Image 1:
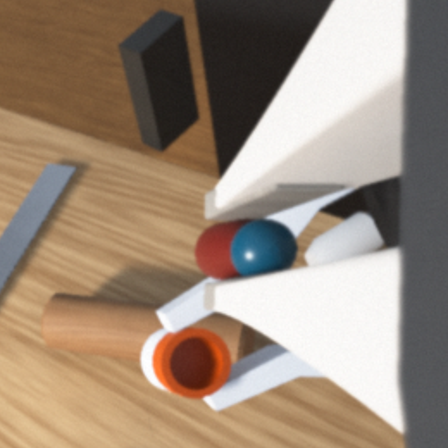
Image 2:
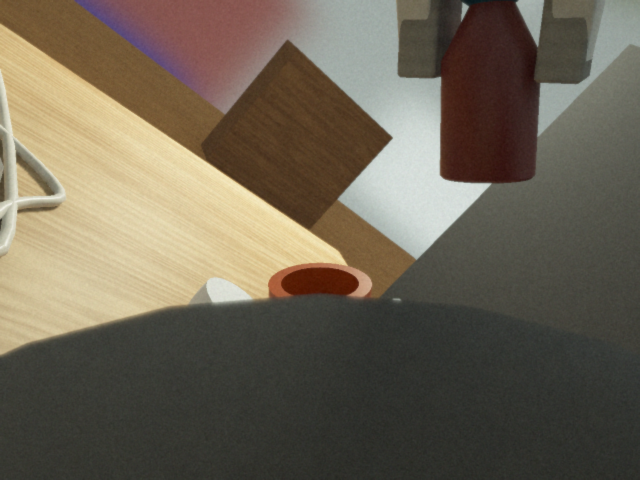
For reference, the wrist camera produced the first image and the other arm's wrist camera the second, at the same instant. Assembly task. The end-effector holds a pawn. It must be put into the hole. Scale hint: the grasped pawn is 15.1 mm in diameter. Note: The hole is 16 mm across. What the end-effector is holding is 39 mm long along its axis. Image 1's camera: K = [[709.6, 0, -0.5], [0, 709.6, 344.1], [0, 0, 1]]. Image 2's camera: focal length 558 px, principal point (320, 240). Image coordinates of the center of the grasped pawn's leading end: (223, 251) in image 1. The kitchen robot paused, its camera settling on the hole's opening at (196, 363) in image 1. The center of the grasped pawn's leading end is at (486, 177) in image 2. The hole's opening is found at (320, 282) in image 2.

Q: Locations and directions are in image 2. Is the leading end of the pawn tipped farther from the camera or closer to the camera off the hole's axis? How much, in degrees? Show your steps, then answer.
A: If it were straight, the pawn would be seen about 77° from end-on
It's seen about 82° from end-on
Its back end leans 82 - 77 = 5° farther from the camera, so its leading end points closer to the camera
So: 5 degrees closer
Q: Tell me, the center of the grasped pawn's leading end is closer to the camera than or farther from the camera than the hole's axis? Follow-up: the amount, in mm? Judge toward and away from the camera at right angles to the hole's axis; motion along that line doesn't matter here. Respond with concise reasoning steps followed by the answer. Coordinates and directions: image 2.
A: Image 2: leading end at (486, 177), hole at (320, 282)
Image 1: leading end at (223, 251), hole at (196, 363)
Let g be the gap along the axis, d the offset away from image 2's camera, and s the offset to the right in image 2
s ≈ 29.2 mm
In image 2 it looks 17.3 mm out along the axis: 0.91 g + 0.41 d - 0.06 s = 17.3
In image 1 it looks 0.9 mm out along the axis: 0.3 g - 0.8 d - 0.51 s = 0.9
Solving: g = 25.5 mm, d = -10.2 mm
So: 10.2 mm closer
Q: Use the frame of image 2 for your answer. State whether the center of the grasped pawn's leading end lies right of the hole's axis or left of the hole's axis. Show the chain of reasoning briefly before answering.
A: Leading end at (486, 177), hole at (320, 282)
Gap along the axis ≈ 25.6 mm
Pushed straight in, it lands at (471, 315)
Its miss has a component of 152.5 px right
Scale that way ≈ 5.23 px/mm
Offset = 152.5 / 5.23 = 29.2 mm
So: Right
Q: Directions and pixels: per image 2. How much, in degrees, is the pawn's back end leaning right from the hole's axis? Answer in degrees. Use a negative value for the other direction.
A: -3
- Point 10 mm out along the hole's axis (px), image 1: (207, 365)
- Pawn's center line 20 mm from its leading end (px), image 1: (246, 250)
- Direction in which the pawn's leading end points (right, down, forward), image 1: [0.05, -0.12, 0.99]
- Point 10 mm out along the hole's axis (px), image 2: (320, 236)
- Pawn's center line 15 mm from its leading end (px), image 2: (489, 83)
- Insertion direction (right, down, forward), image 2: [0.00, 0.94, 0.35]
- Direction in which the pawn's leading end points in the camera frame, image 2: [0.04, 0.97, 0.24]
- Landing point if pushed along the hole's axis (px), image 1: (193, 259)
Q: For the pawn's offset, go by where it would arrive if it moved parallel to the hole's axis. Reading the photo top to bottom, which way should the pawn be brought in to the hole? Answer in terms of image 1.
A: Toward the bottom
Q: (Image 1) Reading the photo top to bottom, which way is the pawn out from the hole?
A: Toward the top
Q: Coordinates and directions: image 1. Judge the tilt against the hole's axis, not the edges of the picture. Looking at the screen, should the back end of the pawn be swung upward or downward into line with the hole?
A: upward
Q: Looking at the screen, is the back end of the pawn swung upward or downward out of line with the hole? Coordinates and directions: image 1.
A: downward
